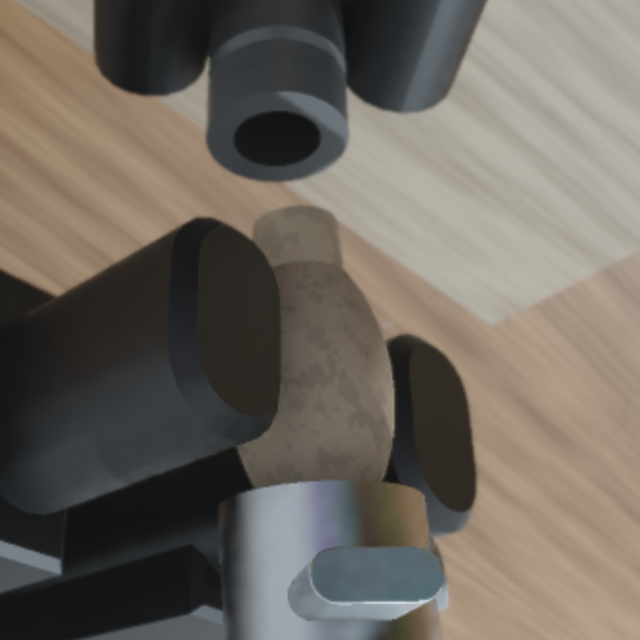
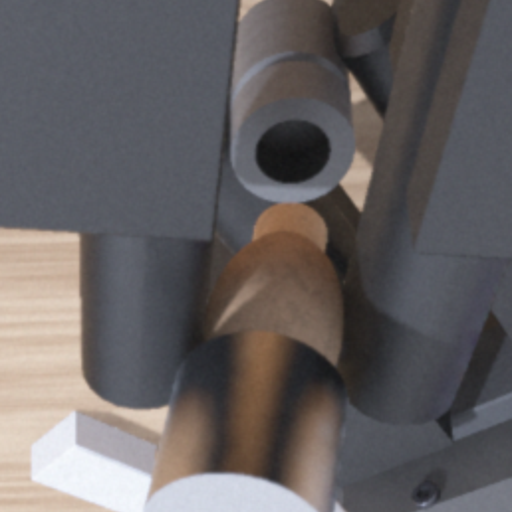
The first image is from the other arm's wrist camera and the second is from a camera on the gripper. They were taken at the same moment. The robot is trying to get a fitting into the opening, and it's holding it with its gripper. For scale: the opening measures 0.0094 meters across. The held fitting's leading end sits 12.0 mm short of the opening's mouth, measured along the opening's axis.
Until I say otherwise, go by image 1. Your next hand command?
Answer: Swing the fitting's rear end 3.5° left and 8.1° closer to the camera, pivoting on its tip. Move the fitting 1.7 mm left and 1.2 mm farther from the camera. Then slide it straight in.
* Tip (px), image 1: (294, 224)
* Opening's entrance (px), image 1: (277, 139)
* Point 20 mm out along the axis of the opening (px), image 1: (278, 300)
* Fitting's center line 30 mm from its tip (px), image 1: (321, 527)
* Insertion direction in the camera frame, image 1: [0.06, -0.84, 0.53]
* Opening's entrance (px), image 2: (292, 152)
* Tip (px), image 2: (290, 231)
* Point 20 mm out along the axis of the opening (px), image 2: (297, 264)
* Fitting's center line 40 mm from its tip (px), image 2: (244, 482)
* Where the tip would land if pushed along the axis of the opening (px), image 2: (288, 166)
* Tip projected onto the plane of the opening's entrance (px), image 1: (292, 131)

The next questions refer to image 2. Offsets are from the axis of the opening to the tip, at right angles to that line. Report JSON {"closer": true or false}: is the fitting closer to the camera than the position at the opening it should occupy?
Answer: {"closer": false}

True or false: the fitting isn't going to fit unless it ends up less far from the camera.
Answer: True

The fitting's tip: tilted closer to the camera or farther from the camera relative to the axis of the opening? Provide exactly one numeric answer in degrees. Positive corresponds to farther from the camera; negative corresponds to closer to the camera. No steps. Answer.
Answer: +4.1

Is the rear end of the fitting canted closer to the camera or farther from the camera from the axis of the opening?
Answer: Closer
